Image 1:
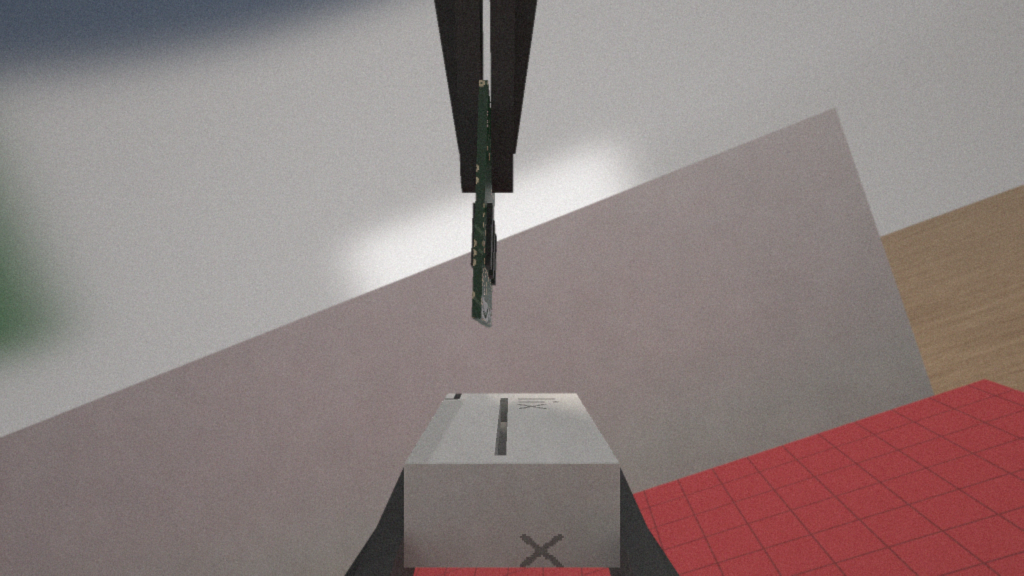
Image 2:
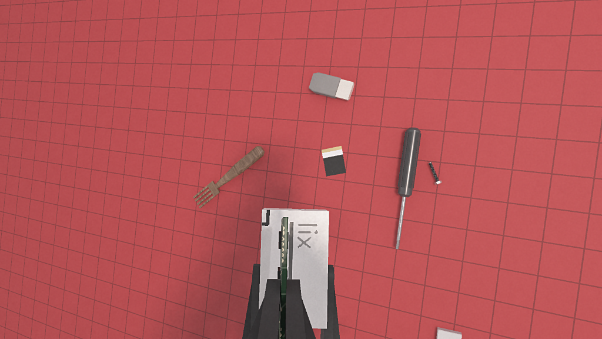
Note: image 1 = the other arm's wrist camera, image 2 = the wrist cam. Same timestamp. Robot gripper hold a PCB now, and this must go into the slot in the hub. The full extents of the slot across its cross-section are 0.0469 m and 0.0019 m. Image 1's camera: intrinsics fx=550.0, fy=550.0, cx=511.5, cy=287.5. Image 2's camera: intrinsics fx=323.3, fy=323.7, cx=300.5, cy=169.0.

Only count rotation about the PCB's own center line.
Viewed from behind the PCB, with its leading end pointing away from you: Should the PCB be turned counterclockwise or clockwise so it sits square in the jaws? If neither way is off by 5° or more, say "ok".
ok
